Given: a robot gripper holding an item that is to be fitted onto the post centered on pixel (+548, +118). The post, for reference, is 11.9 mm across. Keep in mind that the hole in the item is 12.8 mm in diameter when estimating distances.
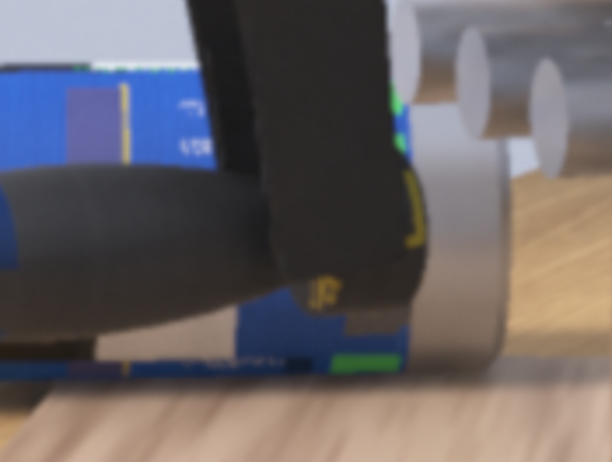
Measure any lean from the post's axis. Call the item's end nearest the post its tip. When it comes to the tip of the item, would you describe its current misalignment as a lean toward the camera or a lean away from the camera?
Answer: Away
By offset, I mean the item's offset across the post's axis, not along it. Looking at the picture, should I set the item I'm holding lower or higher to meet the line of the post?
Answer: higher
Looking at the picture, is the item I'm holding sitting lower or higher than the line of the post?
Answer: lower
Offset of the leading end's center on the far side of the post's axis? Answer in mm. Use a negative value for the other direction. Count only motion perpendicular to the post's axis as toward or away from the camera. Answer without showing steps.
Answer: 1
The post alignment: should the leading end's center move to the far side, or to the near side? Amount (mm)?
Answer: Near side, 1 mm
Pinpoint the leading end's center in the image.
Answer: (394, 225)
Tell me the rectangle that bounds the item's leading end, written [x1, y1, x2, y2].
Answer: [359, 141, 429, 310]
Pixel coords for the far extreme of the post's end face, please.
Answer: (530, 120)
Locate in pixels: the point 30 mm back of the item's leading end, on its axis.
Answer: (102, 248)
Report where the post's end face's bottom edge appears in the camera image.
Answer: (551, 178)
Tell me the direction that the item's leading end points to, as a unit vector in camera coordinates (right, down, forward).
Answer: [0.86, -0.05, 0.51]
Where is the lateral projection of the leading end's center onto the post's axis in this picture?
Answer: (394, 124)
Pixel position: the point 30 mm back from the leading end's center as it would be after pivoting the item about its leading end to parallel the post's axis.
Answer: (88, 240)
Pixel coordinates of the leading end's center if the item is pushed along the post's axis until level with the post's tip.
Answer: (548, 218)
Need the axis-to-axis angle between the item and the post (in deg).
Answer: 8.6°
